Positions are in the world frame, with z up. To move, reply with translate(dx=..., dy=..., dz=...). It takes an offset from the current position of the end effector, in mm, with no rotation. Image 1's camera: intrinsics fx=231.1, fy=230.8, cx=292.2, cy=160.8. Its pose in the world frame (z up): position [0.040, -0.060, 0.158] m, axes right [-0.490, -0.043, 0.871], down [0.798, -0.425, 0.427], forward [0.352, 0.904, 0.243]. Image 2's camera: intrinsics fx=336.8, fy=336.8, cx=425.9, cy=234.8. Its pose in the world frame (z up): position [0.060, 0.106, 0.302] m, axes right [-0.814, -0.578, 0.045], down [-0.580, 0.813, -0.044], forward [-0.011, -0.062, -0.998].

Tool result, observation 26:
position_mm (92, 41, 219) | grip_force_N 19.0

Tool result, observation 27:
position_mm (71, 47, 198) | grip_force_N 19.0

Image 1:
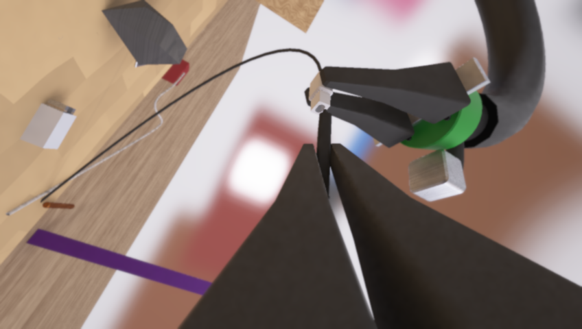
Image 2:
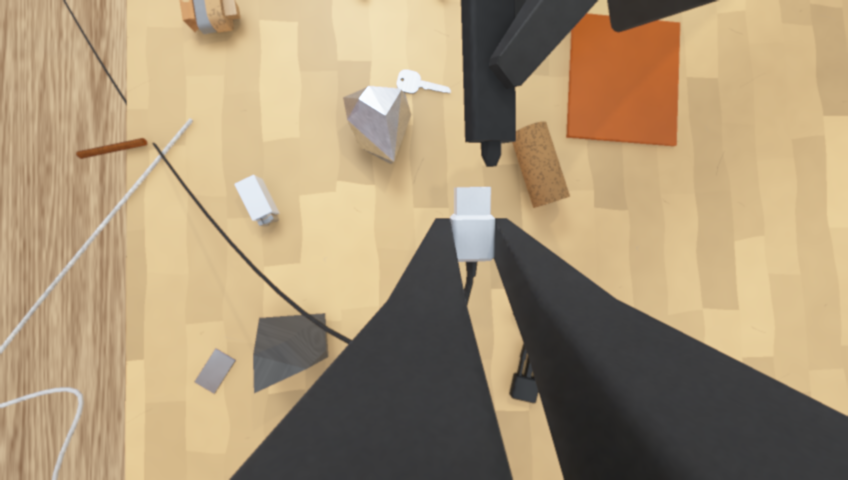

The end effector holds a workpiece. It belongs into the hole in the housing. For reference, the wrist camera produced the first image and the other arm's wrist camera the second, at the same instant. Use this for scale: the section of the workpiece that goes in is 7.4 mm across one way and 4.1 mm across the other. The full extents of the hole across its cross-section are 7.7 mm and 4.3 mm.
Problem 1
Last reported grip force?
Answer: 19.0 N
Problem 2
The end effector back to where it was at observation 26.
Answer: translate(dx=21, dy=-6, dz=21)
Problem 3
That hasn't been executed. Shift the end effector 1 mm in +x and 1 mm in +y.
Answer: translate(dx=1, dy=1, dz=0)
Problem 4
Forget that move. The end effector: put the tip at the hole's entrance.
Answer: translate(dx=1, dy=9, dz=-1)
